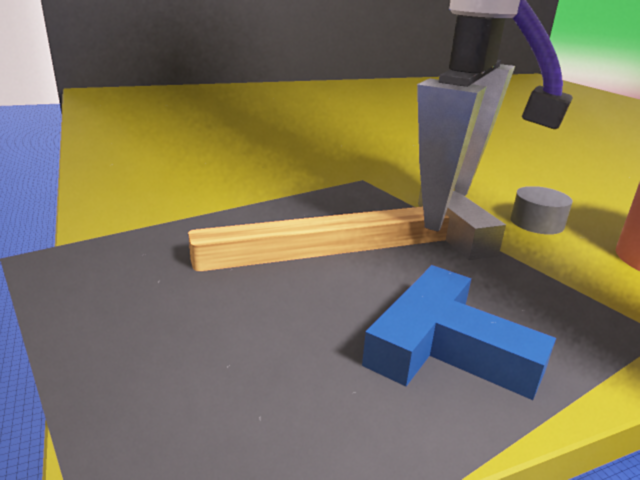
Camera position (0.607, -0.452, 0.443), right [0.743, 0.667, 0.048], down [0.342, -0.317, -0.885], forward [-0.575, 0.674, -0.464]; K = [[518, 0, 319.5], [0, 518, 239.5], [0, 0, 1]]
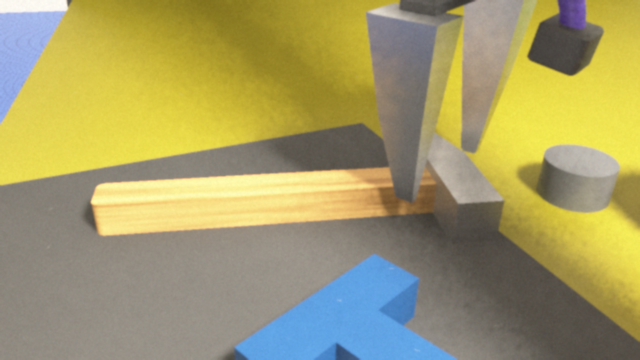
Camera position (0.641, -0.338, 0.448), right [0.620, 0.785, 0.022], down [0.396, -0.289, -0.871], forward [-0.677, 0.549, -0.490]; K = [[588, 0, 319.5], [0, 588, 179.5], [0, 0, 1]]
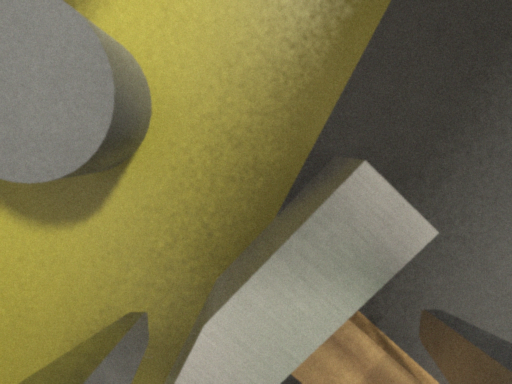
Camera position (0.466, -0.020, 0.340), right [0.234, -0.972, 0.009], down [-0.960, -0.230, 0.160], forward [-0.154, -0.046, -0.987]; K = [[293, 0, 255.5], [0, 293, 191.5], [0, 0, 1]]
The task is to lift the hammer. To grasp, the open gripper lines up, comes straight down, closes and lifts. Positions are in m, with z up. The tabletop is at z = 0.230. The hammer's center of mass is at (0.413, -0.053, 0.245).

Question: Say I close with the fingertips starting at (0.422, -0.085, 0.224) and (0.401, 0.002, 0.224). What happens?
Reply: A finger hits the table on the way in.
